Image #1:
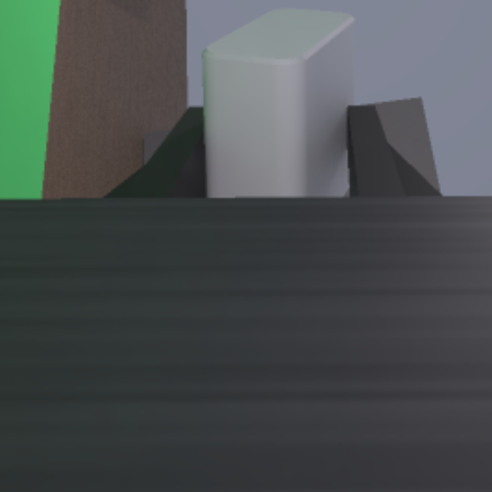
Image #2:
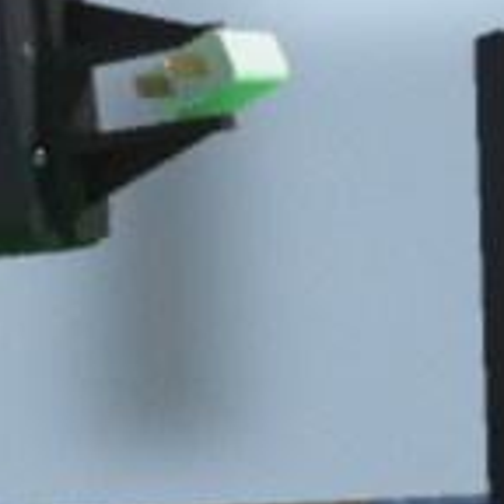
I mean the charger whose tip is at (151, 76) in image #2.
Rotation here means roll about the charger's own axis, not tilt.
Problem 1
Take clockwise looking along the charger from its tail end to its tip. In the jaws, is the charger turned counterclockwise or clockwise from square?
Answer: clockwise
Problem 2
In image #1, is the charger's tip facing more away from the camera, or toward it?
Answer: away
